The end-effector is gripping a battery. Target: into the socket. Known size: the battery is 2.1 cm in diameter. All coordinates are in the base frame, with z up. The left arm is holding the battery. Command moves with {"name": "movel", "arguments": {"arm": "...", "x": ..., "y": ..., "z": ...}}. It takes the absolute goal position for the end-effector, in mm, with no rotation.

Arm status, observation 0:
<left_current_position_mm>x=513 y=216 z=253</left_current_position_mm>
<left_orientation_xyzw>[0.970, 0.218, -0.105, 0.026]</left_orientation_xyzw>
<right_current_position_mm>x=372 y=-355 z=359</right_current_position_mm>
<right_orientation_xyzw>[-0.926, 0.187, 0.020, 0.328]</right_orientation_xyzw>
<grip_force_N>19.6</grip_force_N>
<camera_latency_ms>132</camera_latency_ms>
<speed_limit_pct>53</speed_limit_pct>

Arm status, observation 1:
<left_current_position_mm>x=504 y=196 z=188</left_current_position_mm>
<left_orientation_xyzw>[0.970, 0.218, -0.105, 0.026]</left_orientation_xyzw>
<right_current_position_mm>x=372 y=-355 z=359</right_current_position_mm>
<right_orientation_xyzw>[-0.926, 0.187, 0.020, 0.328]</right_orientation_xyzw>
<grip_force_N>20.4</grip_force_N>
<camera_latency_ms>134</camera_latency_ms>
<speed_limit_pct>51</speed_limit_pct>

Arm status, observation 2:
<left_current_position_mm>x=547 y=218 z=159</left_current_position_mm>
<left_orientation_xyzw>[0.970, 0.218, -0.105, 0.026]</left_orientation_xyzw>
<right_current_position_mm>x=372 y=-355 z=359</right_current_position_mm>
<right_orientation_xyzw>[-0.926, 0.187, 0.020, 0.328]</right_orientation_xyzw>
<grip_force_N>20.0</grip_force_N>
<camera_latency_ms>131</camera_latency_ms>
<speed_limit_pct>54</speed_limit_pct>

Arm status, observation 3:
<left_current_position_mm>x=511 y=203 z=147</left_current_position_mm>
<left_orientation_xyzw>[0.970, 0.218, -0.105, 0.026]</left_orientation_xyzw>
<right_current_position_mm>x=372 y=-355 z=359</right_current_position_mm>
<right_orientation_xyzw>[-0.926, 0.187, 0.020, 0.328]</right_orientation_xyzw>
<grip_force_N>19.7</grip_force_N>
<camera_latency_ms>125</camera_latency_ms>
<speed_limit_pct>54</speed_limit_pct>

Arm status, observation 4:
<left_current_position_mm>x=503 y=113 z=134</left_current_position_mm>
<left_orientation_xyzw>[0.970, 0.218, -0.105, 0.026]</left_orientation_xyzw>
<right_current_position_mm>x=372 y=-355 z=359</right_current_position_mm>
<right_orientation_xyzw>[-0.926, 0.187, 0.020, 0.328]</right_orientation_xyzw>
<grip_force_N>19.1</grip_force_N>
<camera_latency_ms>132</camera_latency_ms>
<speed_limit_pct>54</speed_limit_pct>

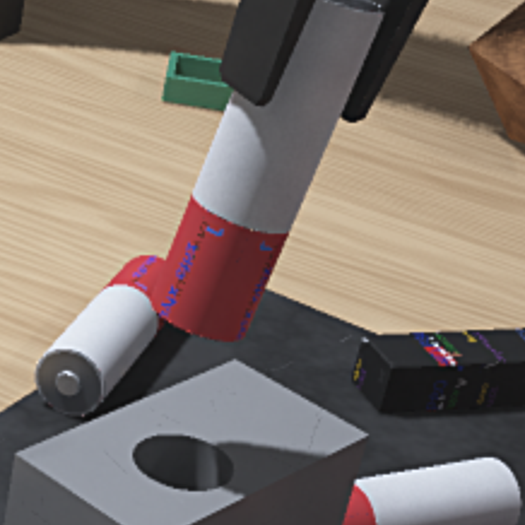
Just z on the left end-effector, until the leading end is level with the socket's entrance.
{"name": "movel", "arguments": {"arm": "left", "x": 503, "y": 113, "z": 102}}

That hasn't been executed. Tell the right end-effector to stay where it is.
{"name": "movel", "arguments": {"arm": "right", "x": 372, "y": -355, "z": 359}}
